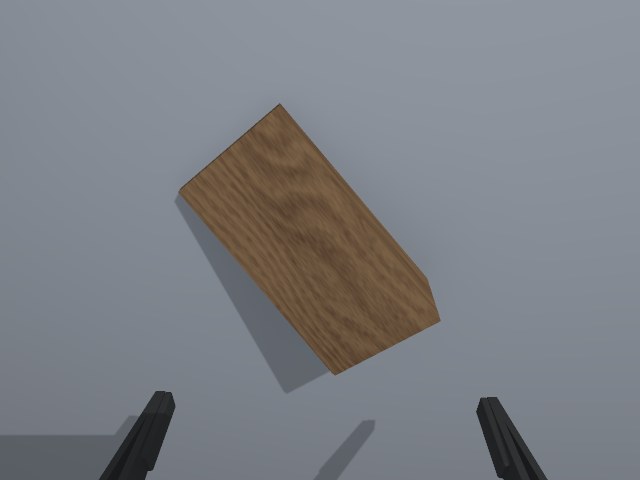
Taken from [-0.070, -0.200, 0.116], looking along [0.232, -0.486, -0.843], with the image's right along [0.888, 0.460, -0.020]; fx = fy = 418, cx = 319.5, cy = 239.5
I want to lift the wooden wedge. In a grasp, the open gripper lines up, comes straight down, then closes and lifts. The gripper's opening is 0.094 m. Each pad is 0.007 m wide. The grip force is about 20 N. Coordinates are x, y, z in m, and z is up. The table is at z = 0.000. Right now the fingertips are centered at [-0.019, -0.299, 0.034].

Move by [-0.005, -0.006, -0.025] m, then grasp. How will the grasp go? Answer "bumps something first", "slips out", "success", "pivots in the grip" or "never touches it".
slips out

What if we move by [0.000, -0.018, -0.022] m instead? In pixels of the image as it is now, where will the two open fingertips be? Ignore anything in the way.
[179, 373] and [429, 378]

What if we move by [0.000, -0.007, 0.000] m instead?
[167, 411] and [462, 416]
